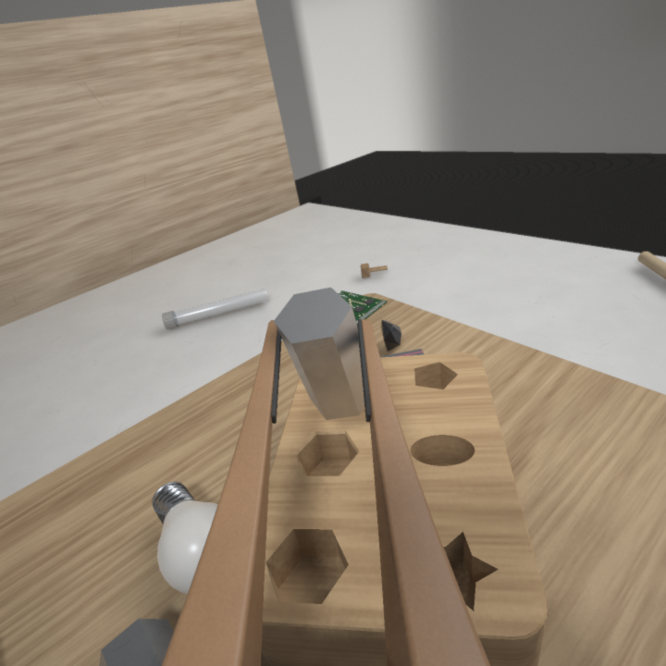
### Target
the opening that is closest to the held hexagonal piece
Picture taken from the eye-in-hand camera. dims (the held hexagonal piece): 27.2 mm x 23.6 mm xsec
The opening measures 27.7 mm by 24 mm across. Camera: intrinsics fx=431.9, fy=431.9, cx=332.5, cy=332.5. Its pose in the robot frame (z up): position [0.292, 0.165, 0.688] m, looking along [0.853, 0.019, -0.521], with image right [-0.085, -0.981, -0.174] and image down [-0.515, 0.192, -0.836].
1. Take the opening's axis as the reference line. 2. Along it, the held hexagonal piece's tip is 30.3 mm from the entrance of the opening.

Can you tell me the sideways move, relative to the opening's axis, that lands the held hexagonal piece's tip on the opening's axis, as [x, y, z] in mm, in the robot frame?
[-1.8, 12.1, 0.0]
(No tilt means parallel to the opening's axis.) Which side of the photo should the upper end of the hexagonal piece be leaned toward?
The right.
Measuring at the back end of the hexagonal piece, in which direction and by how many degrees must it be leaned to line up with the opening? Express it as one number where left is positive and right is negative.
-6°
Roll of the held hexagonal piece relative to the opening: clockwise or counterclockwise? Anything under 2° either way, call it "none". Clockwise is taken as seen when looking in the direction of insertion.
Counterclockwise
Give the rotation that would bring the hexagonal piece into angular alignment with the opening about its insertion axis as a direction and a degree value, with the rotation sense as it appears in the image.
clockwise 6 deg
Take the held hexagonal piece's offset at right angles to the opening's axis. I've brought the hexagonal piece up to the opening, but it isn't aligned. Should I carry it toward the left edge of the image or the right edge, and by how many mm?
The left edge, 12.2 mm
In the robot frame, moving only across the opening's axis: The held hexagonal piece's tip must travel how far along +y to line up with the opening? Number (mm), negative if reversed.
12.1
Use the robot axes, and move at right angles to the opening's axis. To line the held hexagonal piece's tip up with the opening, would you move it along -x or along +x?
-x
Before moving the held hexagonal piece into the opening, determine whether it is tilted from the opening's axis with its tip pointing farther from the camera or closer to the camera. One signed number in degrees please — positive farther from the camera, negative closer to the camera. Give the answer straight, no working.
14
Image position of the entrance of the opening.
[326, 452]
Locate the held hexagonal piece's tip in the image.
[341, 393]
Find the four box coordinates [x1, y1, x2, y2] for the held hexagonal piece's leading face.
[311, 368, 372, 419]
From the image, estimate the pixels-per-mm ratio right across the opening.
2.2
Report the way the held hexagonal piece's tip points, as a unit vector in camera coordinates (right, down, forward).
[0.22, 0.66, 0.72]
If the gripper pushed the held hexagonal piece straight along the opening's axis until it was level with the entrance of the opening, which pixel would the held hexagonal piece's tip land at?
[352, 444]
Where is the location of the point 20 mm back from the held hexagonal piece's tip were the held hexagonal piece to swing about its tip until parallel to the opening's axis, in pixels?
[333, 354]
